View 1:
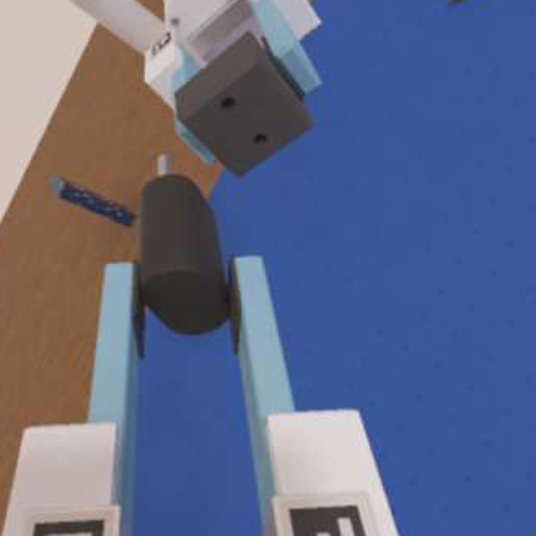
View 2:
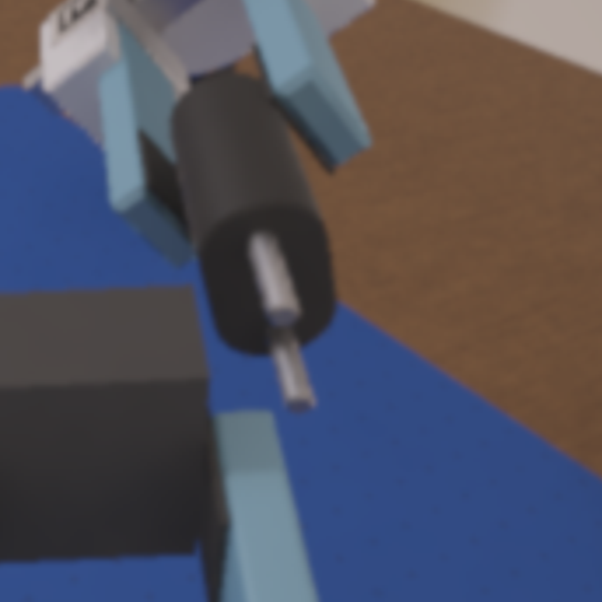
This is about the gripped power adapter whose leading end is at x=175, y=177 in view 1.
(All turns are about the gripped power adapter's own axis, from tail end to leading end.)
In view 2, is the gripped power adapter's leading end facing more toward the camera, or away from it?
toward
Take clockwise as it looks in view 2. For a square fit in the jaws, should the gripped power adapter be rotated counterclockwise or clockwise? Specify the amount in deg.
counterclockwise, 25°
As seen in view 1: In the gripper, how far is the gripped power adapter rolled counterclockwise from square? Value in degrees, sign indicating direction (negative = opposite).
25
